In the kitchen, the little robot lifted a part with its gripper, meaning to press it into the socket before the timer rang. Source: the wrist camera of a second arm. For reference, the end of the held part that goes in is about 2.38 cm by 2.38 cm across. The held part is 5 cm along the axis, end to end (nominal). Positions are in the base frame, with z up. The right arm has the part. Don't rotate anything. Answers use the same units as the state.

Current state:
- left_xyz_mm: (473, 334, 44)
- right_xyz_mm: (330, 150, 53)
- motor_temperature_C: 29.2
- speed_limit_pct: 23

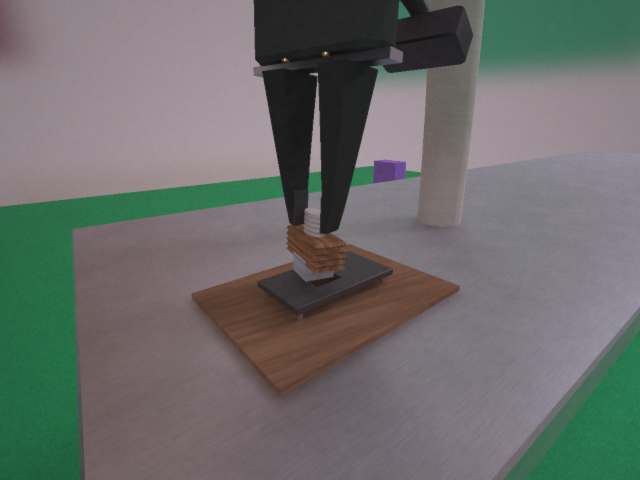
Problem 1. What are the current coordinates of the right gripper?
(330, 150, 53)
